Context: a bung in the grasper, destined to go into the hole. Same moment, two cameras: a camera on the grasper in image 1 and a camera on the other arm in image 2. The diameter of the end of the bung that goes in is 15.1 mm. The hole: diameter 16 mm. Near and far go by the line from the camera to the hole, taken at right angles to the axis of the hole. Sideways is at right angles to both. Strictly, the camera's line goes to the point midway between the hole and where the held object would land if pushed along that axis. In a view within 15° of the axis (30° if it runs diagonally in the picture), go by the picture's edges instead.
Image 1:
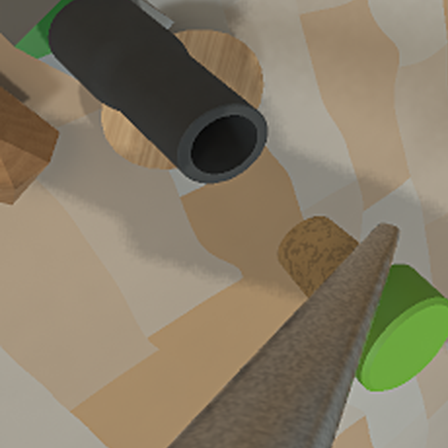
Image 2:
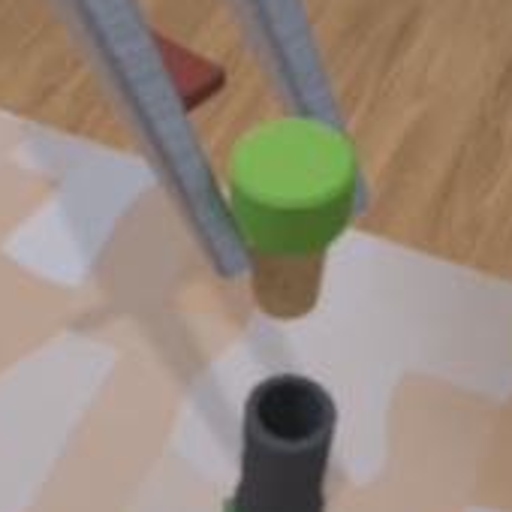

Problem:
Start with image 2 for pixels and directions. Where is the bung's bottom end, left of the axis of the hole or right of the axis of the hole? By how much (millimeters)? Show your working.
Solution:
Tip at [285, 293], hole at [290, 411]
Gap along the axis ≈ 40.8 mm
Pushed straight in, it lands at [274, 406]
Its miss has a component of 16.2 px left
Scale that way ≈ 4.3 px/mm
Offset = 16.2 / 4.3 = 3.8 mm
Answer: 3.8 mm left
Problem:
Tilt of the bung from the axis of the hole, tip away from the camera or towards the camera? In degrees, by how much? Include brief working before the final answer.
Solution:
Tip at [285, 293]
30 mm back along its center line: [291, 184]
If it were straight, that would be at [297, 179]
The difference has a component of 4.5 px towards the camera
At about 4.09 px/mm, that's 4.5 / 4.09 = 1.1 mm
Its rear end leans asin(1.1 / 30) = 2° that way, so its tip points away from the camera
Answer: 2° away
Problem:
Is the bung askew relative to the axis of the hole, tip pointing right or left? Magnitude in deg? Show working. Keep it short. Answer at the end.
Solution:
Tip at [285, 293]
30 mm back along its center line: [291, 184]
If it were straight, that would be at [297, 179]
The difference has a component of 5.2 px left
At about 5.91 px/mm, that's 5.2 / 5.91 = 0.9 mm
Its rear end leans asin(0.9 / 30) = 2° that way, so its tip points right
Answer: 2° right
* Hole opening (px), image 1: [225, 144]
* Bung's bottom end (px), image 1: [306, 242]
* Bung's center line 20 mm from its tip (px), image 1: [362, 297]
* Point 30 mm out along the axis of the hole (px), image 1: [294, 206]
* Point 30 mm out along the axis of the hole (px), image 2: [300, 332]
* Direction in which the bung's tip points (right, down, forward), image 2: [0.04, 0.56, 0.83]
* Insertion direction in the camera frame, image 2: [0.00, 0.58, 0.81]
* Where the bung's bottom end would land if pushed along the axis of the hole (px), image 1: [210, 153]
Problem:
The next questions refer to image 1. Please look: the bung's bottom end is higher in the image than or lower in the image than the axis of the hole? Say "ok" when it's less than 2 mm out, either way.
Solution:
Lower
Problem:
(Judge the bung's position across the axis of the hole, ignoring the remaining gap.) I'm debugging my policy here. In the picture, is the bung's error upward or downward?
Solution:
Downward
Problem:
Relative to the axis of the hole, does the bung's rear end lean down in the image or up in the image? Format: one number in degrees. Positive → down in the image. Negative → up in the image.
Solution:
2
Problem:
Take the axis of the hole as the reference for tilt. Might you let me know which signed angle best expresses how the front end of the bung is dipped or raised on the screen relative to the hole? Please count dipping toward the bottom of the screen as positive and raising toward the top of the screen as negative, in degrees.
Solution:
-2°
